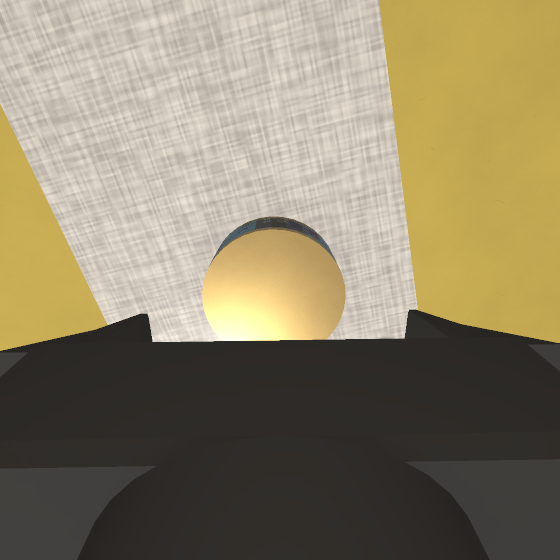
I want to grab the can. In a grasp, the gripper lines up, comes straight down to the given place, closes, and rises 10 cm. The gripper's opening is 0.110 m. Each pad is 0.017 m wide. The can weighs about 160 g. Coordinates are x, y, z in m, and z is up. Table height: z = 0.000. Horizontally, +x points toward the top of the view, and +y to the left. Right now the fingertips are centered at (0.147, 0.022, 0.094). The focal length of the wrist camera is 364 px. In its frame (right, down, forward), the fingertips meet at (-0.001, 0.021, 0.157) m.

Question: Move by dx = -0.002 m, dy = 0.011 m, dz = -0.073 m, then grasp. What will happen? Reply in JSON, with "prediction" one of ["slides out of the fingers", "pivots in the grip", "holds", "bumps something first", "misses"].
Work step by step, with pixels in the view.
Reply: Open fingertips: (170, 274) and (348, 271)
Their height above the table: 0.021 m
Way in: clear.
The fingers overlap it by 0.014 m from their tips.
Width at the pads: 0.084 m
Once gripped, the pads press on it head-on.
Weight: about 160 g
Center of mass: (274, 288), 0.012 m horizontally from the middle of where it's gripped
The pads can hold that.
Answer: {"prediction": "holds"}

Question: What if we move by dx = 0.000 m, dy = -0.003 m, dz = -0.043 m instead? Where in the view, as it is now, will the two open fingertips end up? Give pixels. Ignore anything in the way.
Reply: (182, 290) and (385, 288)

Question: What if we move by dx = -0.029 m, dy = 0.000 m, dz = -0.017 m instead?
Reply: (169, 365) and (387, 362)

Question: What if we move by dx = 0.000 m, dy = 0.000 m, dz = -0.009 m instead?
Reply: (157, 320) and (399, 316)

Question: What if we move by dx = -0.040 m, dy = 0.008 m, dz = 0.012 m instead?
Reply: (136, 423) and (386, 419)
